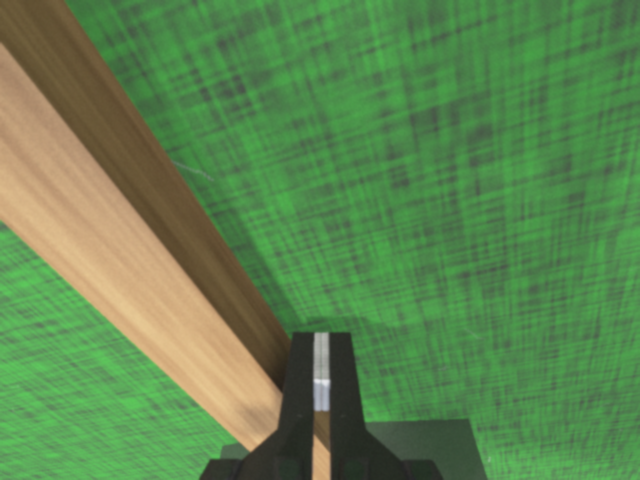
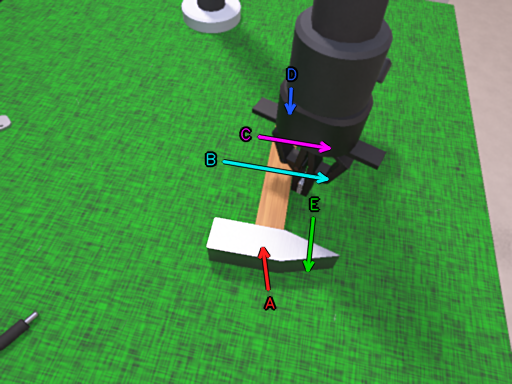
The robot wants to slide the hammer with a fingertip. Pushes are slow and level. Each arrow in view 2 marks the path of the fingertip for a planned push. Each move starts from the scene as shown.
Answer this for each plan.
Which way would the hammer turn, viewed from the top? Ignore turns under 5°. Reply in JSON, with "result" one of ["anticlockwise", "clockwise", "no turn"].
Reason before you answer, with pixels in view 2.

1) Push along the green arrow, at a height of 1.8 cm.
Center of mass: (263, 237)
Path: (313, 218) to (307, 270)
Looking along the push, its line passes 4.4 cm left of the center of mass.
Pushing on the left turns it clockwise.
Answer: {"result": "clockwise"}

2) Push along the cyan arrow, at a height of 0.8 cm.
Center of mass: (263, 237)
Path: (224, 161) to (326, 179)
Looking along the push, its line passes 8.7 cm left of the center of mass.
Pushing on the left turns it clockwise.
Answer: {"result": "clockwise"}
